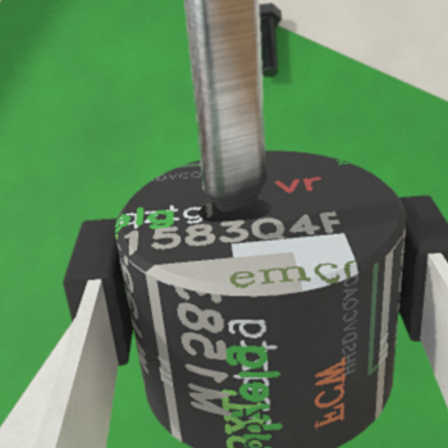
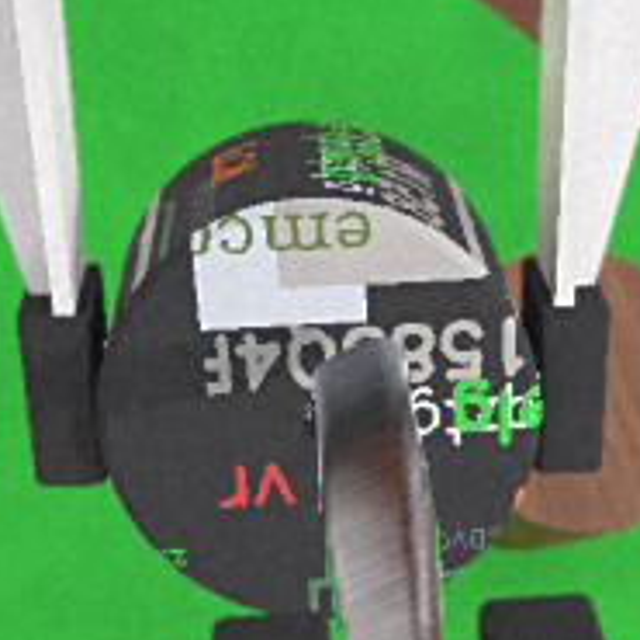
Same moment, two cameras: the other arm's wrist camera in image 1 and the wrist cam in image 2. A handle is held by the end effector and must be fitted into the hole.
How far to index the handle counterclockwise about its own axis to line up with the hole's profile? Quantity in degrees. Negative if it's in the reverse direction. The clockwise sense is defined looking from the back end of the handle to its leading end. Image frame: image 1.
-22
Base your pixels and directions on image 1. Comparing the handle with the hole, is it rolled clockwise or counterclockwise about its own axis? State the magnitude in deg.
Counterclockwise, 22 degrees
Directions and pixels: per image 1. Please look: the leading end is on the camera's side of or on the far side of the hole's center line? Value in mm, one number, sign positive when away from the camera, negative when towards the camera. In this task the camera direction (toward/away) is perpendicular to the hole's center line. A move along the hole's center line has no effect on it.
-9.9
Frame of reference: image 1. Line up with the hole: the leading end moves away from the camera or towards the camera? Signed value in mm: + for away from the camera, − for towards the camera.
9.9
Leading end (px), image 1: (236, 204)
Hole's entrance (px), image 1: (234, 210)
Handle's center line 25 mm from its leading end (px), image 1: (226, 58)
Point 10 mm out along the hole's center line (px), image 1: (231, 161)
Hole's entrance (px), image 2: (360, 418)
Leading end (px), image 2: (358, 359)
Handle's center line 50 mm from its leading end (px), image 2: (380, 538)
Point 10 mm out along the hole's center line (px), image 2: (364, 449)
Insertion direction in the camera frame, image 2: [-0.10, -0.51, 0.85]
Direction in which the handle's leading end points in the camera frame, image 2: [-0.10, -0.51, 0.85]
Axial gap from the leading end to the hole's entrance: 6.4 mm
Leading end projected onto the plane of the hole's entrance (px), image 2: (355, 340)
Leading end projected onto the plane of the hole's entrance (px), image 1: (239, 236)
